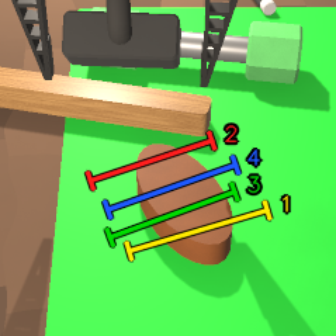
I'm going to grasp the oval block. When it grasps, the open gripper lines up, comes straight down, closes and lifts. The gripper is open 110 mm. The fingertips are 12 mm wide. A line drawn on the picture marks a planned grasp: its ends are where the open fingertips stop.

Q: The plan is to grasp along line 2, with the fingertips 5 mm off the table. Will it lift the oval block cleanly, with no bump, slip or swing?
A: No
